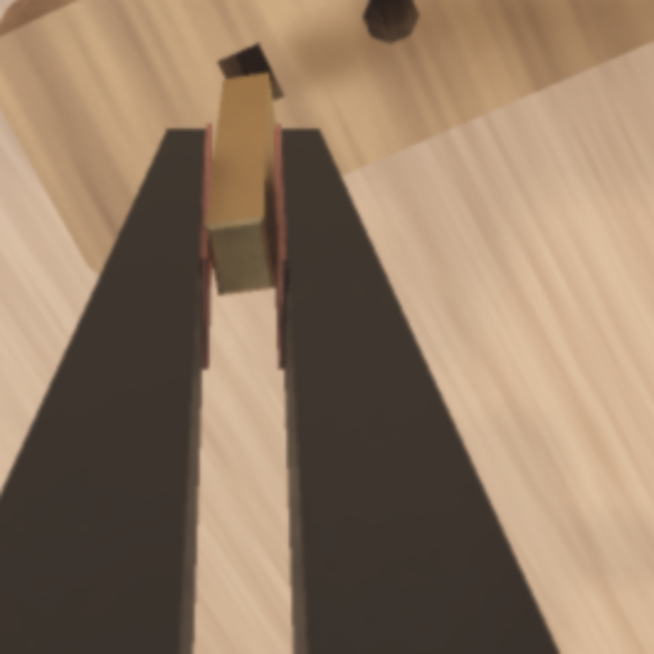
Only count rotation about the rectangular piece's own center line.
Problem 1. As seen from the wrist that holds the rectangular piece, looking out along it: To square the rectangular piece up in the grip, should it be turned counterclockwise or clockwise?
Clockwise
